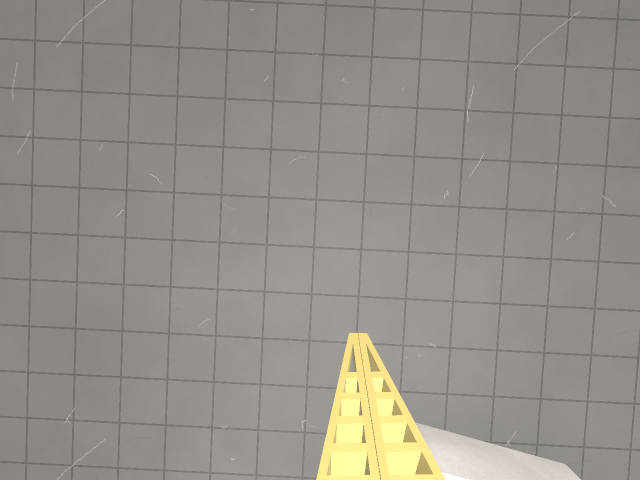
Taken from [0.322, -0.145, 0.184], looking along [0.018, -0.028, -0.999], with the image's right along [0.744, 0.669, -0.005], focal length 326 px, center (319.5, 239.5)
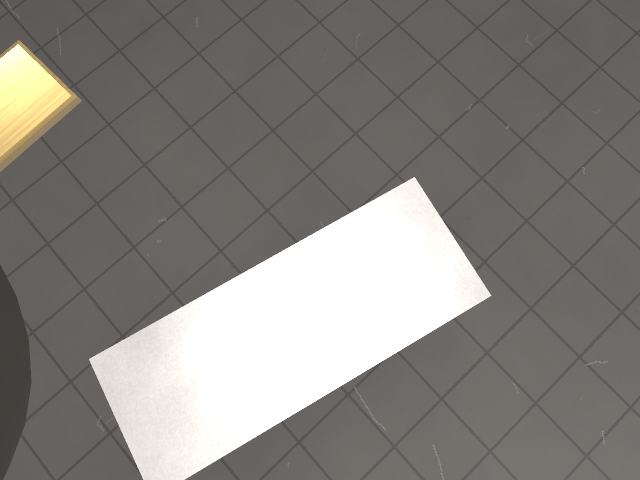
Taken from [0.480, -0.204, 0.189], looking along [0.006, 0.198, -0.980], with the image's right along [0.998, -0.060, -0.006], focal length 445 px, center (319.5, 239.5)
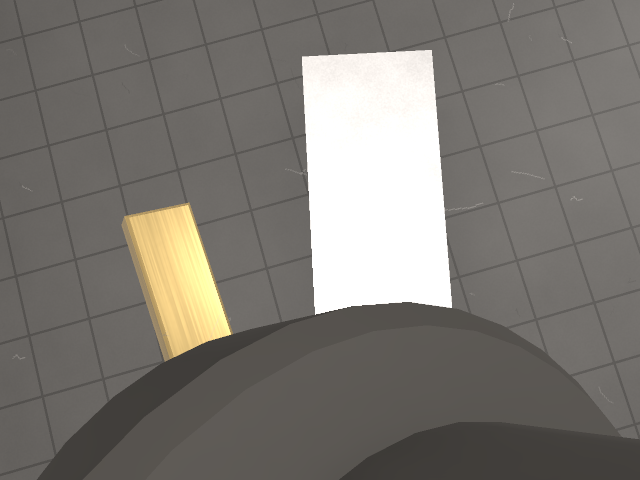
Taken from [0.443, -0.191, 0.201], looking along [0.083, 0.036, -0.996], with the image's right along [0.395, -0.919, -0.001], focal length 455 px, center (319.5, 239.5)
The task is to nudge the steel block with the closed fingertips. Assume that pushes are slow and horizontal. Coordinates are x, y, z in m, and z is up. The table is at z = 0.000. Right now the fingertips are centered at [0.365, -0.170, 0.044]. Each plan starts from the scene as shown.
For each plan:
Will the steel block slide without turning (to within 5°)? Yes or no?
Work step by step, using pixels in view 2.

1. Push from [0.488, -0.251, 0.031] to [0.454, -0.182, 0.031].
Center of mass: [295, 327]
Path: [356, 474] to [246, 272]
Looking along the push, its line passes 0.005 m left of the center of mass.
Pushing on the left turns it clockwise.
Answer: No

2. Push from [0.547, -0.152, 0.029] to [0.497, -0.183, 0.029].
Center of mass: [295, 327]
Path: [490, 180] to [365, 269]
Looking along the push, its line passes 0.002 m right of the center of mass.
That leaves almost no lever to turn it.
Answer: Yes

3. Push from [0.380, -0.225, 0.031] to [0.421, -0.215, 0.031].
Center of mass: [295, 327]
Path: [28, 412] to [152, 372]
The line of the push goes through the center of mass.
That leaves almost no lever to turn it.
Answer: Yes
